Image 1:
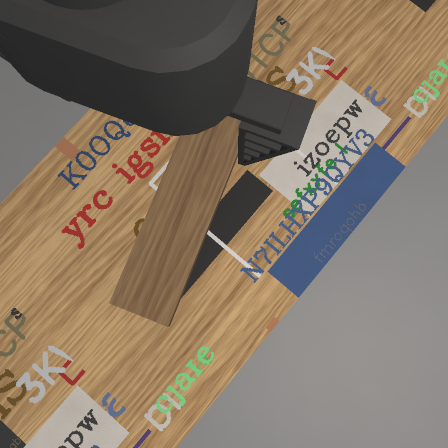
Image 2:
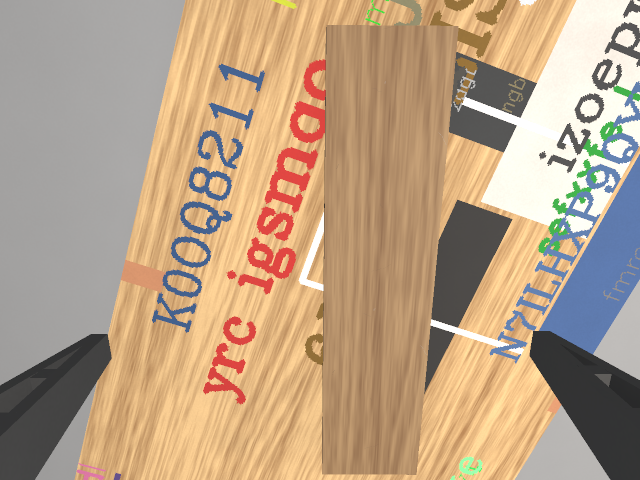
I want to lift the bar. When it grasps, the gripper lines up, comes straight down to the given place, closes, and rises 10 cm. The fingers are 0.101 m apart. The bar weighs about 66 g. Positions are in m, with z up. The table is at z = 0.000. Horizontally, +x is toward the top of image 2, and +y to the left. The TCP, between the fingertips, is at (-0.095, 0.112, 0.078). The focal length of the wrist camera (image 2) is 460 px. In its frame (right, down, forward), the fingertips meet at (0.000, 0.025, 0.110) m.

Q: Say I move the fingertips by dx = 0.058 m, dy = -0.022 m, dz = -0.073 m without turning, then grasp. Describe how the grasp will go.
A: It's held firmly, and lifts cleanly.

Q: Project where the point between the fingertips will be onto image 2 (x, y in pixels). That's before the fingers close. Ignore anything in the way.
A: (383, 86)

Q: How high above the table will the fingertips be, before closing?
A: 0.005 m

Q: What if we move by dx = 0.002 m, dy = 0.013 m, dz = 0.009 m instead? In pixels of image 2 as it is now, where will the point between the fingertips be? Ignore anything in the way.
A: (260, 360)

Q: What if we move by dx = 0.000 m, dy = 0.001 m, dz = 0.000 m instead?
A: (317, 344)

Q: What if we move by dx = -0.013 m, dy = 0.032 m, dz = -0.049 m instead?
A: (229, 301)

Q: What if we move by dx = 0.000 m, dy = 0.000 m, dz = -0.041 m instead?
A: (320, 276)
